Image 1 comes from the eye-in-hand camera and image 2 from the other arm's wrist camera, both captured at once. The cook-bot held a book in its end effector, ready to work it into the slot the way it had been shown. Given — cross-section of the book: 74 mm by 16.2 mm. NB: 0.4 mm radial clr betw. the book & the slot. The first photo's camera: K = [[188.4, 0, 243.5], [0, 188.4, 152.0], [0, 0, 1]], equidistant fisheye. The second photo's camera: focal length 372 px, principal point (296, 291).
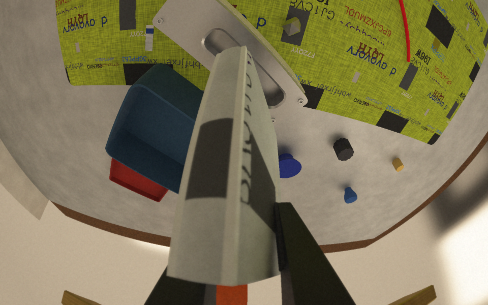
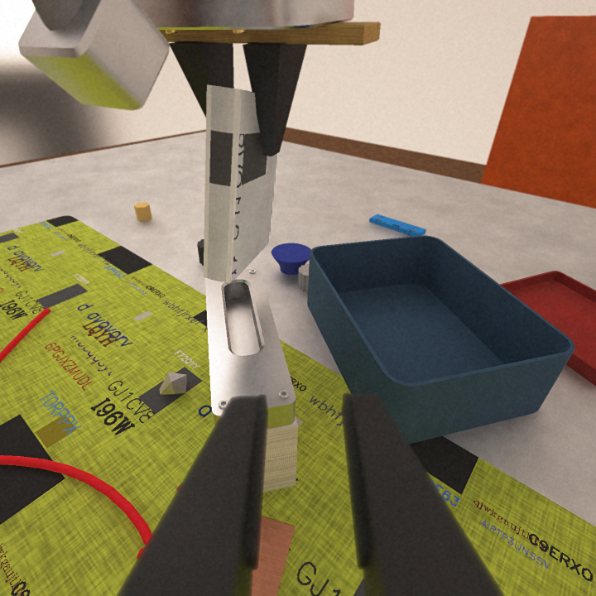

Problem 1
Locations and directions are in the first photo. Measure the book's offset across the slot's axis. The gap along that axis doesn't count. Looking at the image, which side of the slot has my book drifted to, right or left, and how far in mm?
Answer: Right, 2.9 mm

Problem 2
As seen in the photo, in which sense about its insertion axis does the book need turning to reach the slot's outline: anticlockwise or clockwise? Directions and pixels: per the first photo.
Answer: anticlockwise

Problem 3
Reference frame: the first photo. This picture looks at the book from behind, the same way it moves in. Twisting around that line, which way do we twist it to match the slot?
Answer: Counterclockwise.

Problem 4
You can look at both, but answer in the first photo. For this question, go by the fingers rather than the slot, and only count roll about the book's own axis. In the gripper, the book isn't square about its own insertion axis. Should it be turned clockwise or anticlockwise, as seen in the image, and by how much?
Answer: clockwise, 16.5°

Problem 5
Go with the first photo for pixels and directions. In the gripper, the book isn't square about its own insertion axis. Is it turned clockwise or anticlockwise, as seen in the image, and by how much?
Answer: anticlockwise, 16.5°

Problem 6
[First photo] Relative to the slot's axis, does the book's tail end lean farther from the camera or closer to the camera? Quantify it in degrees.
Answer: 9.7 degrees farther

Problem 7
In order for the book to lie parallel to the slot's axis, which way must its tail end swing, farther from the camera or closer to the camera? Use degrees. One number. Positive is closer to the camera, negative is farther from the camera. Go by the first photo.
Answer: 9.7

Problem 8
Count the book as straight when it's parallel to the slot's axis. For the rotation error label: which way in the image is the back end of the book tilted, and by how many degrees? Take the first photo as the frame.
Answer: Left, 1.6°

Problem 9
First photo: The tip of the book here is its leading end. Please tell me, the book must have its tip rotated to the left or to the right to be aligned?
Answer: To the left.

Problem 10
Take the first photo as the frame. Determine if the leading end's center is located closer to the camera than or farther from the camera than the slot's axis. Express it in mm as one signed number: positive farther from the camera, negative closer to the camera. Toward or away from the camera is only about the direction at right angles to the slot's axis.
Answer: 7.8

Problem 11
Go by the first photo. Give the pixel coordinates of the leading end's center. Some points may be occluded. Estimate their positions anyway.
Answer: (252, 104)

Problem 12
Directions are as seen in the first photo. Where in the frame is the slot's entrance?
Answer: (247, 71)

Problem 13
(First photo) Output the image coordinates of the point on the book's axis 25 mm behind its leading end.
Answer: (252, 138)

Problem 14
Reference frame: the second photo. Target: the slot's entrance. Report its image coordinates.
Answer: (240, 312)

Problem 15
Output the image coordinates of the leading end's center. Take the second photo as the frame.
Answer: (240, 256)

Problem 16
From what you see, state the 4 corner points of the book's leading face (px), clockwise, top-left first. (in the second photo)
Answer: (200, 277), (247, 237), (270, 241), (231, 284)

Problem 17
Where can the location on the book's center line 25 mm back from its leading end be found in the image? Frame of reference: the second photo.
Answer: (243, 215)

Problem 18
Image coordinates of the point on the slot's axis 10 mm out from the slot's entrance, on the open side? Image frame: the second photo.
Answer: (239, 299)

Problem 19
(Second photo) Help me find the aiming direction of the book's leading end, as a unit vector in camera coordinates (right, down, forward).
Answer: [-0.13, 0.89, 0.44]

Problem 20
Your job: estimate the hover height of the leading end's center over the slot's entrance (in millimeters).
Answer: 34.7

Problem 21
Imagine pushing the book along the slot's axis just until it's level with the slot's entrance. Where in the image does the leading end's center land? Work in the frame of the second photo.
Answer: (244, 304)

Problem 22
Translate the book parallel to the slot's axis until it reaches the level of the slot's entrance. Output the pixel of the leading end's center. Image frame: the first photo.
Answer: (251, 80)

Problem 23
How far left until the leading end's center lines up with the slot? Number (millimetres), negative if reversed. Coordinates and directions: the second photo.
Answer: 2.4
